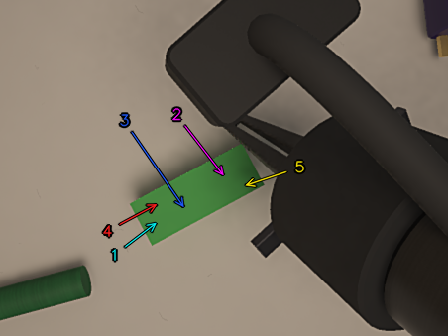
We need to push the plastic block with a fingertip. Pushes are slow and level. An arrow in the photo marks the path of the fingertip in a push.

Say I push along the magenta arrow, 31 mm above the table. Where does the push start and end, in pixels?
From (185, 125) to (222, 174)

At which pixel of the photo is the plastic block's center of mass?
(196, 193)

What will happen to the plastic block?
It slides, and turns clockwise by about 25° (seen from above).
